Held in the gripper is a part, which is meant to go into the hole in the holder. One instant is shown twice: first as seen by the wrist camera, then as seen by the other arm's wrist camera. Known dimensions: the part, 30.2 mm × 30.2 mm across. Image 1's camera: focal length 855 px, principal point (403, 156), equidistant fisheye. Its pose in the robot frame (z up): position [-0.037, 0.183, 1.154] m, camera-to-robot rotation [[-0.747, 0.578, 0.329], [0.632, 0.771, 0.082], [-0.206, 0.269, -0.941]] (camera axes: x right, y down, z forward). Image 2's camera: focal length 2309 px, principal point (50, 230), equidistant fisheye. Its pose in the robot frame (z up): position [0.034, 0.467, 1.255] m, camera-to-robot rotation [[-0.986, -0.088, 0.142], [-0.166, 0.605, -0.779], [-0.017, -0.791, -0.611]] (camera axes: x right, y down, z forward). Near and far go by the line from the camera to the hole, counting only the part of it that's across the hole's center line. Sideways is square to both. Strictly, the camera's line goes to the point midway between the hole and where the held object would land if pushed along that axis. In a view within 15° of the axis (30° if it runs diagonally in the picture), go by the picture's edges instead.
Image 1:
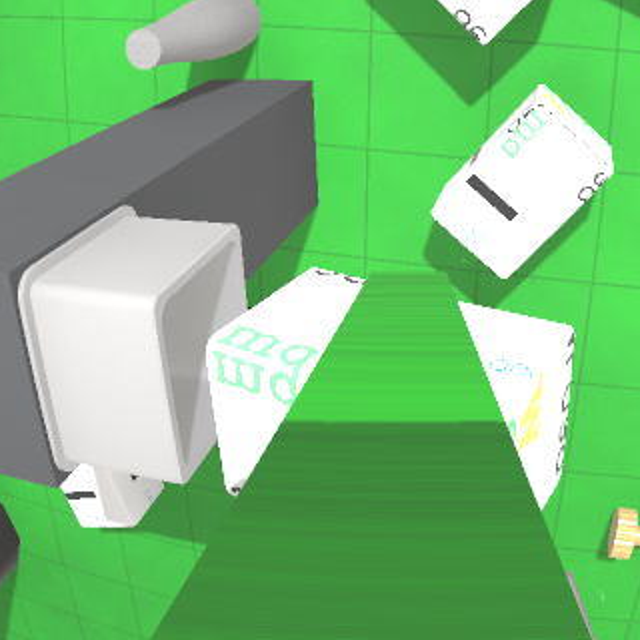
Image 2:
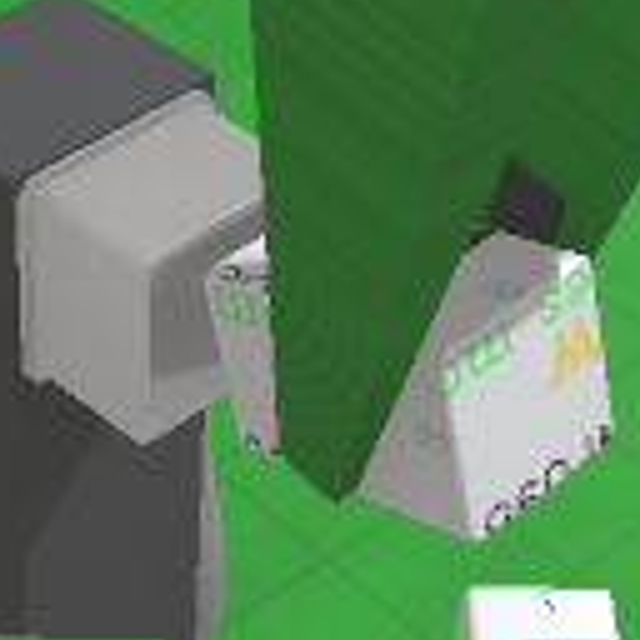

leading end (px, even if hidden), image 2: (295, 316)

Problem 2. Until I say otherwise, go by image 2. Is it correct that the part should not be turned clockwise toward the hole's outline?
No

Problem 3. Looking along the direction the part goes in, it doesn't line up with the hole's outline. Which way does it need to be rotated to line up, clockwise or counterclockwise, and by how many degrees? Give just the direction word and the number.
clockwise 2

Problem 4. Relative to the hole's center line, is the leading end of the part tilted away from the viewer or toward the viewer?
away

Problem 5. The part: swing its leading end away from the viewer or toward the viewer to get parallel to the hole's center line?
toward
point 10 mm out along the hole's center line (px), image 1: (263, 356)
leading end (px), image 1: (271, 379)

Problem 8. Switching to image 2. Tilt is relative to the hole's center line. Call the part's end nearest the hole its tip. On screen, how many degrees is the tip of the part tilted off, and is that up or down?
10°, down

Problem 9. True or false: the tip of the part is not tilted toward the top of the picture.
True

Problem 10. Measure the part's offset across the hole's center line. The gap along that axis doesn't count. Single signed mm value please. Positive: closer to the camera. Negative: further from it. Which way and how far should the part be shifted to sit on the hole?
-5.2

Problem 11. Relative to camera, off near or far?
Near
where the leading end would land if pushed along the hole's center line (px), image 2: (227, 272)
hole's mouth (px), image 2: (226, 308)
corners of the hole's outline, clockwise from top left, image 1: (159, 307), (236, 235), (251, 382), (186, 473)
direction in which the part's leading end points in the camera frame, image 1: [-0.88, -0.14, 0.46]

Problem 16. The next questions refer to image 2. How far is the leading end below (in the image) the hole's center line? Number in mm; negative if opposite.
-4.7

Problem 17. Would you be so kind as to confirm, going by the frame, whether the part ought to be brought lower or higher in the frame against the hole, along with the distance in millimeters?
Lower, 4.7 mm
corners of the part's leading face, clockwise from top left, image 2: (202, 274), (347, 184), (380, 354), (242, 448)
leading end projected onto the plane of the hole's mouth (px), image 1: (194, 369)
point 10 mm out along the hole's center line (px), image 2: (273, 340)
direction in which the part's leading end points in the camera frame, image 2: [-0.61, -0.22, 0.76]
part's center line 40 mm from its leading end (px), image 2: (500, 388)
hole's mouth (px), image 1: (211, 350)
